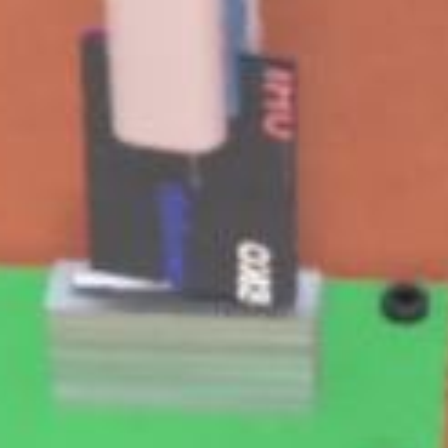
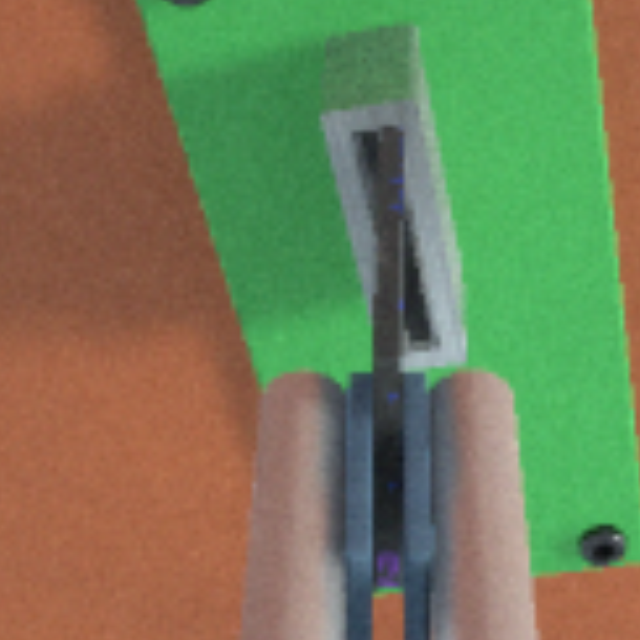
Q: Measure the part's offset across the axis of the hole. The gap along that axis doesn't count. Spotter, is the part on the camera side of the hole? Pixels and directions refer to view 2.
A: Yes

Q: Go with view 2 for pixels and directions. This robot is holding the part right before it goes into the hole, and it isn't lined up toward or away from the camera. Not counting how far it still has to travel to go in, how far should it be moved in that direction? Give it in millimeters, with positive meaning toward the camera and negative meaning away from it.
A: -1.0 mm

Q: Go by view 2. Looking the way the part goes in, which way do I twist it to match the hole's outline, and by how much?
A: Counterclockwise, 10.2°
